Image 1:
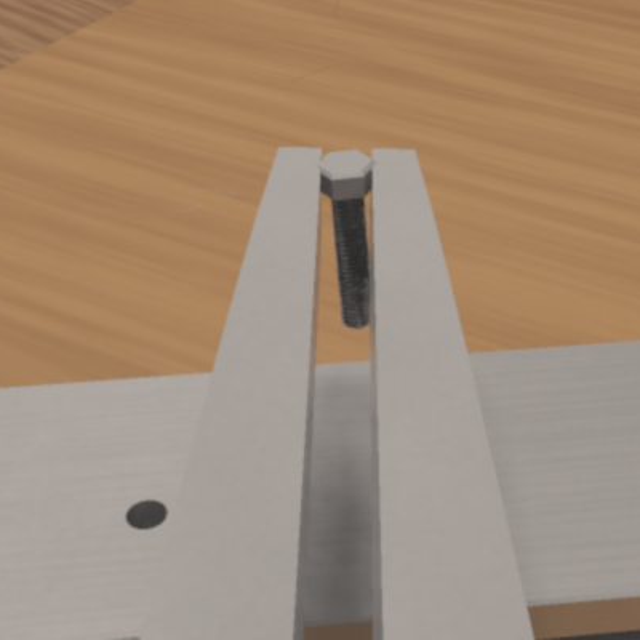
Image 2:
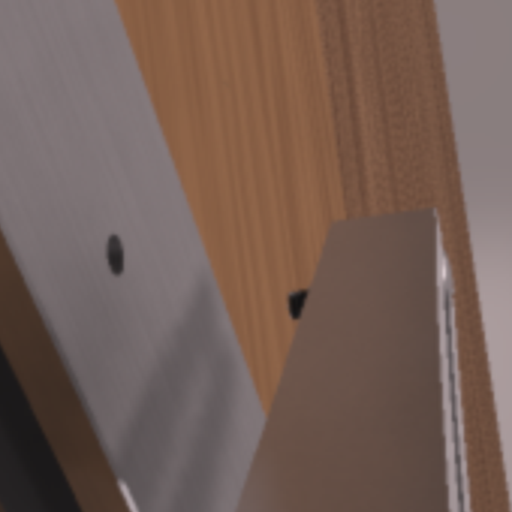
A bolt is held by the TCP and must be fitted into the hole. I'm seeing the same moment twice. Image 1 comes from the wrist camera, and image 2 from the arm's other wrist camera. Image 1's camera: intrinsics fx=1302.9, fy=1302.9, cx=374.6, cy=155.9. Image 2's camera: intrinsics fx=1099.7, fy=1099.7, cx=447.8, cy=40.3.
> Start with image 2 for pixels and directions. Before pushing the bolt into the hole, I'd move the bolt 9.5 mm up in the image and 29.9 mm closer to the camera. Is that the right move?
Not yet. Tilt the bolt's tail end 2° down in the image, pivoting on its tip. Then make that move, and slide it straight in.
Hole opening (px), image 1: [146, 514]
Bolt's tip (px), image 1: [357, 320]
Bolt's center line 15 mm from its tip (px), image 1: [349, 214]
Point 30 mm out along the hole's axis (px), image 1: [119, 290]
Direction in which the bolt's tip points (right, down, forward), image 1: [0.06, 0.88, 0.47]
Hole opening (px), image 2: [115, 255]
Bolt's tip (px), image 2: [291, 306]
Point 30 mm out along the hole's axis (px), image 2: [380, 210]
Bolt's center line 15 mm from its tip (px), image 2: [398, 283]
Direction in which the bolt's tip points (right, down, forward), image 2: [-0.97, 0.22, 0.09]
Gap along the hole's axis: 11.3 mm
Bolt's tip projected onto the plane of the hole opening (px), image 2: [210, 319]
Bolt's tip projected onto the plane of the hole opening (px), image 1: [358, 394]
